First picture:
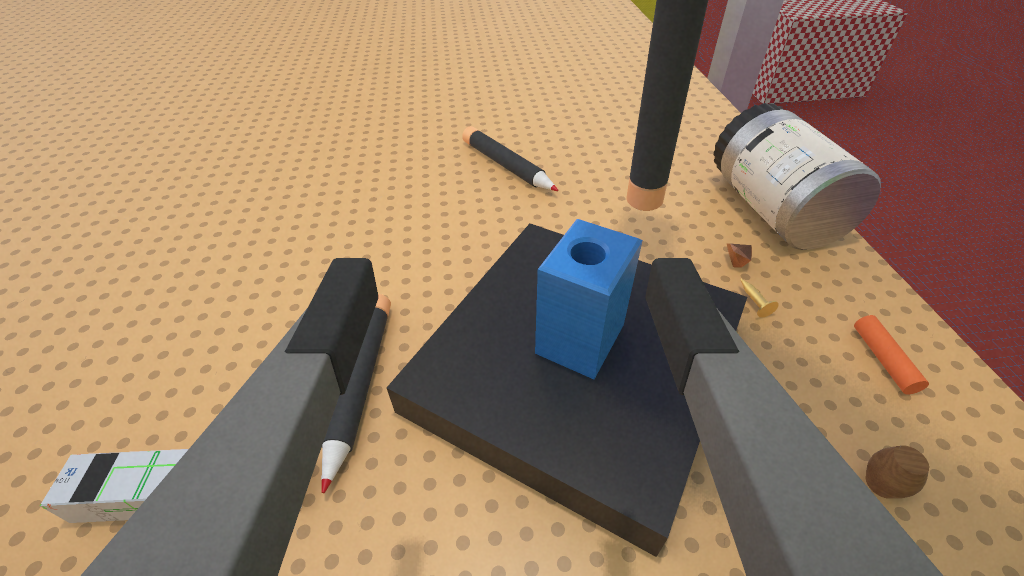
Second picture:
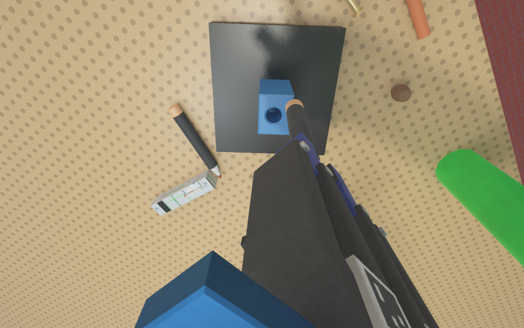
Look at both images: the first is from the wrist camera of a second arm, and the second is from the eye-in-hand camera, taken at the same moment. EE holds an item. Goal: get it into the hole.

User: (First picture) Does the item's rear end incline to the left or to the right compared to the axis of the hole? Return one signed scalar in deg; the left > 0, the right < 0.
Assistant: 1

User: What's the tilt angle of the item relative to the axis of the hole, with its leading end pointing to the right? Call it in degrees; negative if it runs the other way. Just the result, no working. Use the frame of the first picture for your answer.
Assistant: 1

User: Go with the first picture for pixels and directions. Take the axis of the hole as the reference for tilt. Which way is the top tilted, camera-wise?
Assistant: Toward the camera.

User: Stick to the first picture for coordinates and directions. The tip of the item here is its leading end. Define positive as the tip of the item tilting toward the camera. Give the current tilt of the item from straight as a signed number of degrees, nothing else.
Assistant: -3

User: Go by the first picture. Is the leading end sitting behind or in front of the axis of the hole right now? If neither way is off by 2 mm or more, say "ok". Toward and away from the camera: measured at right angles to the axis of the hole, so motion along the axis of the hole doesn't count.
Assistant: behind

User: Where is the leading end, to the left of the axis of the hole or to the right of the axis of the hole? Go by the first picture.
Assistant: right
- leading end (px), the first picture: (644, 200)
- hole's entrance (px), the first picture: (588, 250)
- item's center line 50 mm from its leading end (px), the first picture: (666, 81)
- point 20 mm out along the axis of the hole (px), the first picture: (593, 212)
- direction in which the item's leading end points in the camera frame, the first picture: [0.05, 0.66, 0.75]
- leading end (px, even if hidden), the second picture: (294, 107)
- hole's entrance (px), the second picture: (273, 116)
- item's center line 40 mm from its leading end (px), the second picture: (298, 128)
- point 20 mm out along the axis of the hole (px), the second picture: (274, 124)
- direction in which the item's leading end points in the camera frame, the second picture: [0.02, -0.56, 0.83]
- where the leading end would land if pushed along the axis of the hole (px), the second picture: (291, 99)
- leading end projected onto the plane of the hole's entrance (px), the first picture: (636, 240)

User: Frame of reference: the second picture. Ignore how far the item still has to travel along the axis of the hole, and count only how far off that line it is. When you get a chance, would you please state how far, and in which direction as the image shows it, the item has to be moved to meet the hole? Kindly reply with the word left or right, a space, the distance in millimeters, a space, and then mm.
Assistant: left 18.9 mm

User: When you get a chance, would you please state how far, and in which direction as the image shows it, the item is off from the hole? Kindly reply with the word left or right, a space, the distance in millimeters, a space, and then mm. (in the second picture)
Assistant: right 18.9 mm
